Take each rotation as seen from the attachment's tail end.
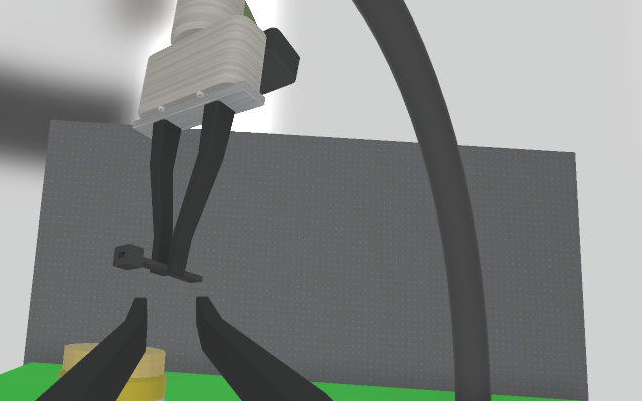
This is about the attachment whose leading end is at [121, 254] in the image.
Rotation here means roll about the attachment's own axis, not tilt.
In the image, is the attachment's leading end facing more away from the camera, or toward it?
toward
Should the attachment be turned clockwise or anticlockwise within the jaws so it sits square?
anticlockwise
